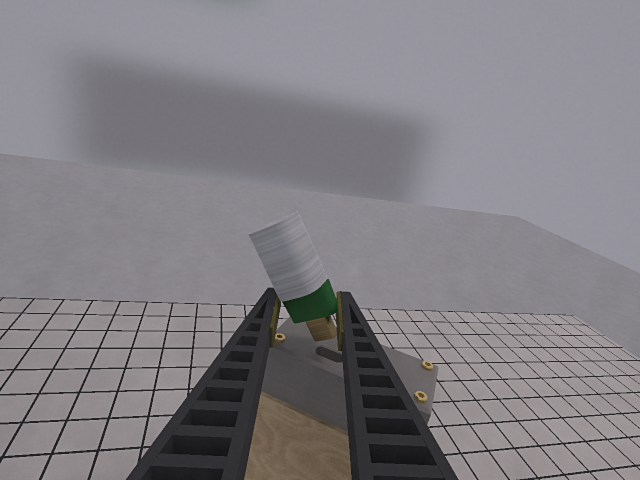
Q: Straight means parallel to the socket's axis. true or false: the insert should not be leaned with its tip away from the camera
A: false
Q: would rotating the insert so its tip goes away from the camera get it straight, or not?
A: yes
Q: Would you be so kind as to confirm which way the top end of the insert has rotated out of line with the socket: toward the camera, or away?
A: Away
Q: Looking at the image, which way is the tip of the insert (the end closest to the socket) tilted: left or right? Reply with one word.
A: right
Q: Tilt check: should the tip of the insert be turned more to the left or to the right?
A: left
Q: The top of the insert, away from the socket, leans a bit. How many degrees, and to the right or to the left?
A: 35° to the left
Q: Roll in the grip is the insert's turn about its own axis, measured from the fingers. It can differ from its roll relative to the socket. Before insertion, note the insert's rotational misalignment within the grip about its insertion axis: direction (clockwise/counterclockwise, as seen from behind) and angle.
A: Clockwise, 26°
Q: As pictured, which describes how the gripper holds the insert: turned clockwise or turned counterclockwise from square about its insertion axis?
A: It's held turned clockwise from square.
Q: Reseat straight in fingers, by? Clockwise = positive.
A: -26°
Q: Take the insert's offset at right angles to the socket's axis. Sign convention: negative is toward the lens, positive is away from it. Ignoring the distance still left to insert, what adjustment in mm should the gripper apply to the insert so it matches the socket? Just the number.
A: -1.3
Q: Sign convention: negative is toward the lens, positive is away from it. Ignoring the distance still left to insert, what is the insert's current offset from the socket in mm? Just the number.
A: 1.3
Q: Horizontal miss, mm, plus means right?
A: -3.0 mm
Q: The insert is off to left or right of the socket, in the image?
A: Left
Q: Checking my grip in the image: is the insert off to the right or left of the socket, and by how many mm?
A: Left, 3.0 mm
